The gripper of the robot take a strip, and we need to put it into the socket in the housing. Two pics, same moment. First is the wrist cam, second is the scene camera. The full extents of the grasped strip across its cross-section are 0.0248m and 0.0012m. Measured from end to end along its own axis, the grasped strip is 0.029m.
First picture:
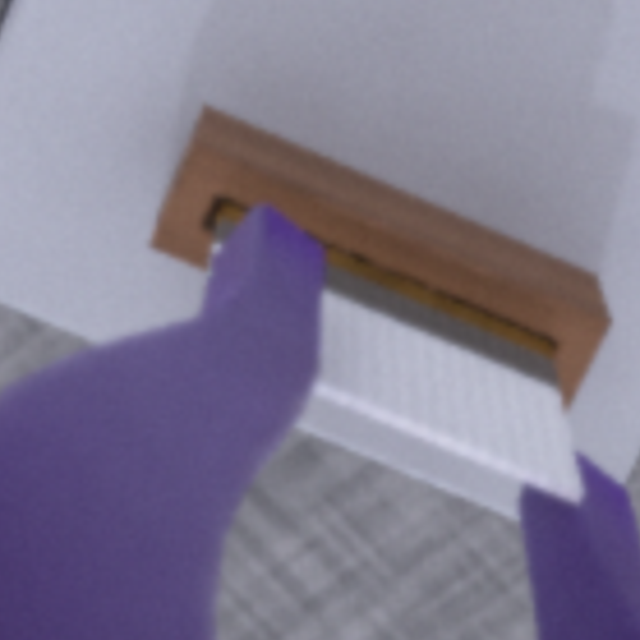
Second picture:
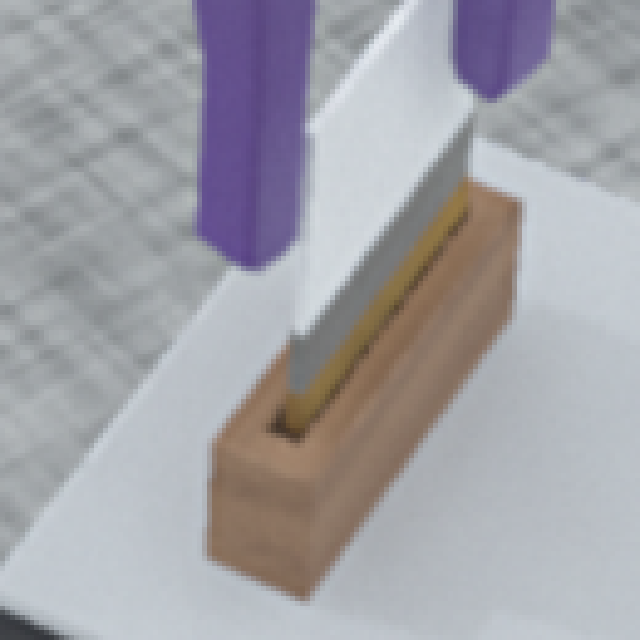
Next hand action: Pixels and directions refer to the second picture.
It's lined up and straight, so push it straight in.
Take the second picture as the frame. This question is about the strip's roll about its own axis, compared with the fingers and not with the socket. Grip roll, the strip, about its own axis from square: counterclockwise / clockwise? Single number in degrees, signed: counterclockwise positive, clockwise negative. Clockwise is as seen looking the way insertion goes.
+15.5
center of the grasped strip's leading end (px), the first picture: (384, 281)
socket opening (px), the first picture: (381, 286)
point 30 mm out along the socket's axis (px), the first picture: (385, 427)
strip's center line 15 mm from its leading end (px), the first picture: (387, 345)
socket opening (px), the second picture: (370, 315)
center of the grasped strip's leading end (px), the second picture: (377, 316)
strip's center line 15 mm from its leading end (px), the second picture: (387, 168)
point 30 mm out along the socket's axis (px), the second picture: (393, 11)
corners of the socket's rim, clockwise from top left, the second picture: (441, 193), (471, 206), (297, 441), (266, 428)
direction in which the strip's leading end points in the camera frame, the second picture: [-0.05, 0.70, 0.71]
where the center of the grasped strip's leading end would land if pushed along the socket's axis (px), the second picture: (377, 318)
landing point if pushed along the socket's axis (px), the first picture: (384, 280)
